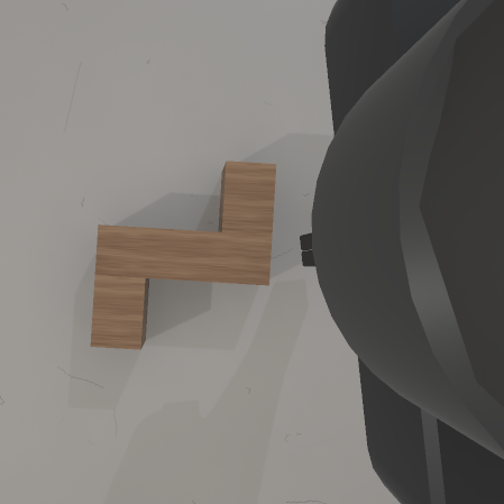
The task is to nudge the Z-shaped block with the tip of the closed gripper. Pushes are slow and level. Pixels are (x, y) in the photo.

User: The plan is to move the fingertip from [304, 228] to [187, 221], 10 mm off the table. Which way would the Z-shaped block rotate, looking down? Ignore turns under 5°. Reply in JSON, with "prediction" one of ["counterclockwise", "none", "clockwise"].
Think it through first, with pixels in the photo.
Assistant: In the photo, it goes mostly left.
The center of mass is at [183, 255].
The push's line passes above the center of mass.
Pushing left, above the center of mass, turns it counterclockwise.
Answer: {"prediction": "counterclockwise"}
